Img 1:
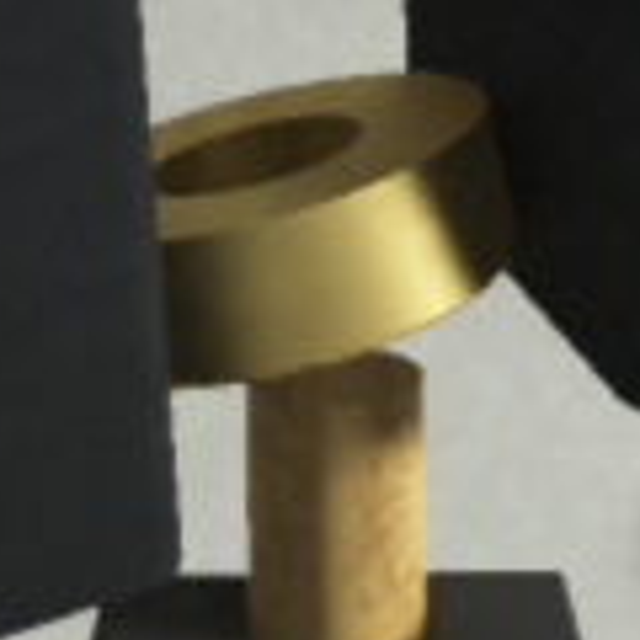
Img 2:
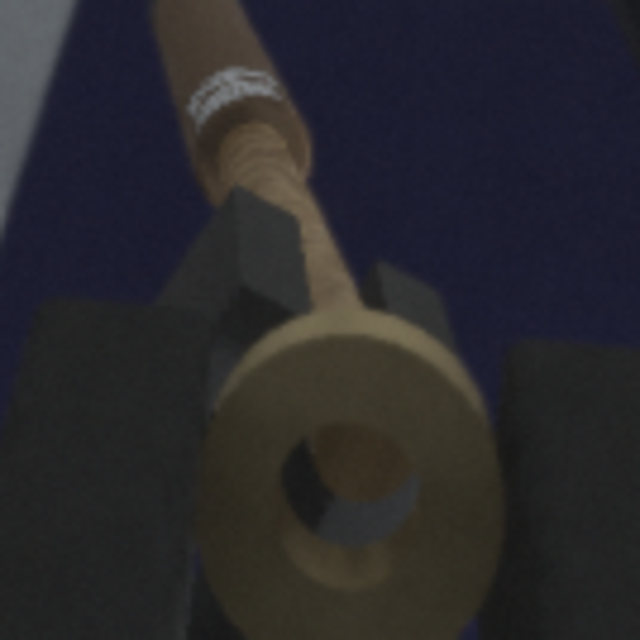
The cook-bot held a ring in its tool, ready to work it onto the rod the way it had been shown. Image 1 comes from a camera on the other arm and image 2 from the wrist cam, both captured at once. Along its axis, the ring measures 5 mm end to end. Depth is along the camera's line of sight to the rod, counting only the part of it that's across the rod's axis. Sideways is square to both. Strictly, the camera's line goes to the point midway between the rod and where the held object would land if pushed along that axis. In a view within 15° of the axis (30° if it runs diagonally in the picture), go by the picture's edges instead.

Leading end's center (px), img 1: [291, 297]
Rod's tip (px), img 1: [334, 375]
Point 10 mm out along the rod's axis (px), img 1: [332, 105]
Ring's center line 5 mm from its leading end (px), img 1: [255, 165]
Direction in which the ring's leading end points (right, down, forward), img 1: [0.23, 0.90, 0.37]
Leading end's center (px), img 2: [350, 467]
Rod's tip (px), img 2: [367, 443]
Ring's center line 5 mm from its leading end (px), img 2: [348, 501]
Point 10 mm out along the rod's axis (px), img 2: [404, 534]
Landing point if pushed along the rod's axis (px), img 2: [340, 441]
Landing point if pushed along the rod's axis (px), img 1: [292, 380]
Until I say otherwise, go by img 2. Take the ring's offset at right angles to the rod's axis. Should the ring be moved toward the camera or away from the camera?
away from the camera
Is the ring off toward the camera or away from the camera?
toward the camera
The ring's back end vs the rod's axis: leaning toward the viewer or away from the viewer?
Toward
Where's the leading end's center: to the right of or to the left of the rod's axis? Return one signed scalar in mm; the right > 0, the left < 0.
-1
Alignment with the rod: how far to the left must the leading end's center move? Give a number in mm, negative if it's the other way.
-1
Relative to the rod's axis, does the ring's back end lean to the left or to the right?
Left
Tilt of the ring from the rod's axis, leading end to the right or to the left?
Right
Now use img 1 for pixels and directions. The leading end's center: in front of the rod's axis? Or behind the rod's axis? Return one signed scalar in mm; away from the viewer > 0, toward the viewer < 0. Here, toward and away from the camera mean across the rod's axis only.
-1
